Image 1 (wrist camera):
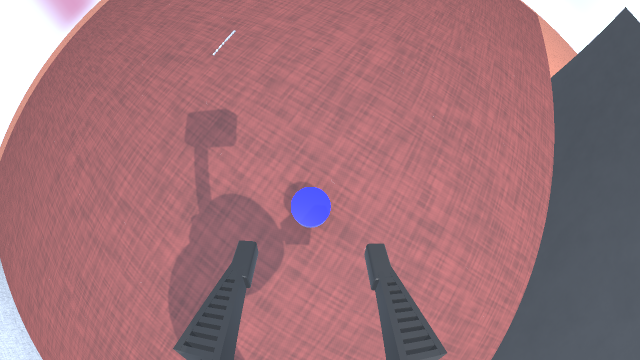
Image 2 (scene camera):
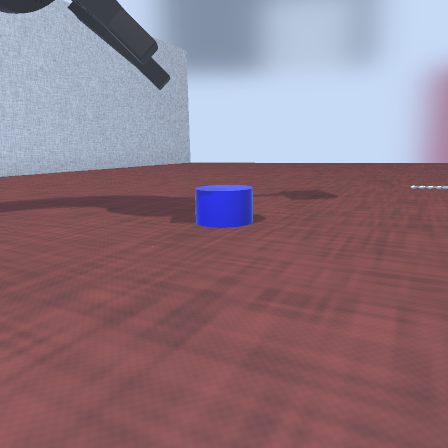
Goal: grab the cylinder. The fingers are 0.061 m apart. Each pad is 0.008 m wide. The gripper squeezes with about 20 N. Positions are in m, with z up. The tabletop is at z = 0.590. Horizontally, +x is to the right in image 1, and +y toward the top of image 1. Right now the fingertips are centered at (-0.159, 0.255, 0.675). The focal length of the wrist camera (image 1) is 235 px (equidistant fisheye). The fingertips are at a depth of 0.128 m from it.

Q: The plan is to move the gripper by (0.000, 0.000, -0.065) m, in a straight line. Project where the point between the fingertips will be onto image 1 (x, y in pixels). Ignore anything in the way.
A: (311, 247)

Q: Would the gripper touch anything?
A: No.

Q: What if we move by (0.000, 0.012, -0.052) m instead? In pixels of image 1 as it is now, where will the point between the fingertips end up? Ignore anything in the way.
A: (311, 232)

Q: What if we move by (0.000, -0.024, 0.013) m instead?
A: (311, 297)

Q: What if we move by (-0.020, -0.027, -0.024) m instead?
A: (281, 288)

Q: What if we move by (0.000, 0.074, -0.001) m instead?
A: (312, 129)

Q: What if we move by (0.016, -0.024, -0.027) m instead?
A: (335, 283)

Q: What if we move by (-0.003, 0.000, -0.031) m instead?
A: (306, 248)

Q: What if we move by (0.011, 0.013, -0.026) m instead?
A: (327, 228)

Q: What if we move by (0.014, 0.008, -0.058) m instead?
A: (328, 237)
